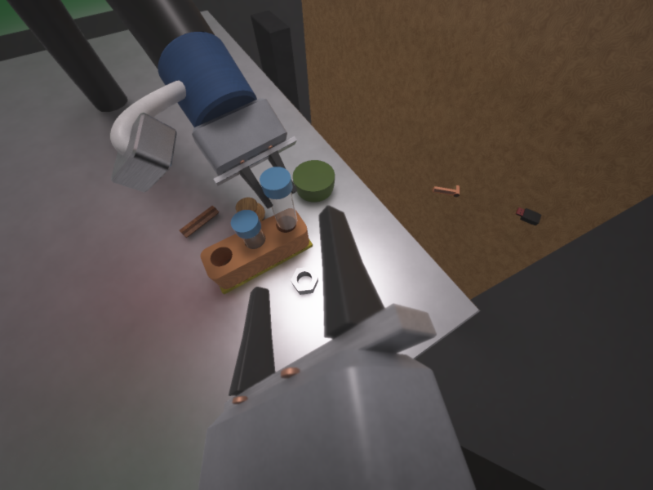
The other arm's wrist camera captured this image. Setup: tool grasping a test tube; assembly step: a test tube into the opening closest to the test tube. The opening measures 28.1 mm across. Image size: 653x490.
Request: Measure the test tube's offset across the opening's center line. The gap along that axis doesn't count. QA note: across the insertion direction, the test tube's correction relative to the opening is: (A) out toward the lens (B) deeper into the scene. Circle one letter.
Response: B

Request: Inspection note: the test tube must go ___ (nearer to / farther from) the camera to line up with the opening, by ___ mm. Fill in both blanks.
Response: Farther from, 6.5 mm

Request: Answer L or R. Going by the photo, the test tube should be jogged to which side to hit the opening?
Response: L

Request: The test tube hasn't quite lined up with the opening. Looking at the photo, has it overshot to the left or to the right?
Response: It has overshot to the right.
